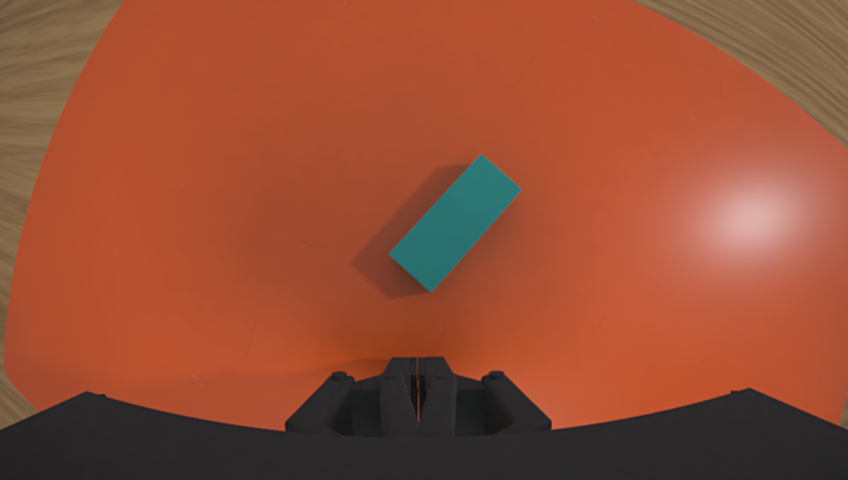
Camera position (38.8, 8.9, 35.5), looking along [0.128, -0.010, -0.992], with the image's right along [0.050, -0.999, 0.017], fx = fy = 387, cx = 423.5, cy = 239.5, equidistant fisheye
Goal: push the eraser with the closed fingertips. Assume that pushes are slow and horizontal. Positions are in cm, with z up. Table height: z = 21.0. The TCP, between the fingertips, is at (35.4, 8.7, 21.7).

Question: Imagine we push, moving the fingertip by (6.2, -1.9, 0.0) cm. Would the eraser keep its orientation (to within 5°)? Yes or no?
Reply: Yes
